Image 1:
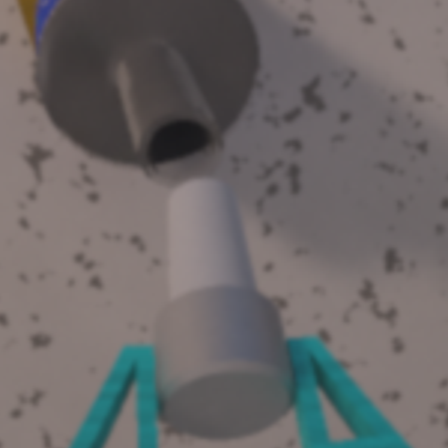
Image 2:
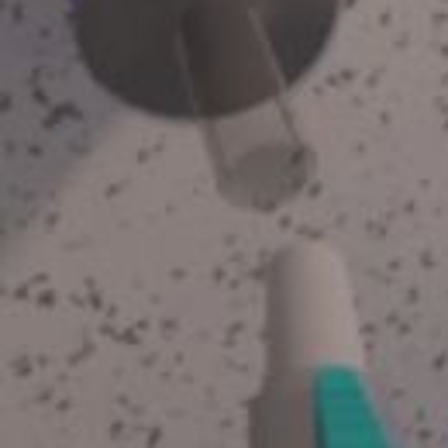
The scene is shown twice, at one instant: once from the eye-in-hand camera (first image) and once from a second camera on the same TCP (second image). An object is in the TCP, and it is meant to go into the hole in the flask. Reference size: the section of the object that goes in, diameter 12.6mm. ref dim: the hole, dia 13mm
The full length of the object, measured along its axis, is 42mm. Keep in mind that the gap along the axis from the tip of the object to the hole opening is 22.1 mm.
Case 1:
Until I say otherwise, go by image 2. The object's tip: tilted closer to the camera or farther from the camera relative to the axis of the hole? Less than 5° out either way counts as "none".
Farther
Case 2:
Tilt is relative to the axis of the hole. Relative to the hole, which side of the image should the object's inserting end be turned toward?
Left
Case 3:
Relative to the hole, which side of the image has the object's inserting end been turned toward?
Right
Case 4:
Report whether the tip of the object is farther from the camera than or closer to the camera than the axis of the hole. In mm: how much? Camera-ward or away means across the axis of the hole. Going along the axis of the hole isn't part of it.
0.0 mm
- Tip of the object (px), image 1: (203, 204)
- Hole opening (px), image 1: (181, 150)
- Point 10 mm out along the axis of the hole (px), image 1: (190, 173)
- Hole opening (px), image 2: (267, 174)
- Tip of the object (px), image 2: (304, 271)
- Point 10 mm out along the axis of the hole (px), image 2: (283, 216)
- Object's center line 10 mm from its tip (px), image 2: (310, 318)
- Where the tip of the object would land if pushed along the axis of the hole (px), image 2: (268, 174)
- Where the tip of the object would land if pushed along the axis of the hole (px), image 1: (181, 150)
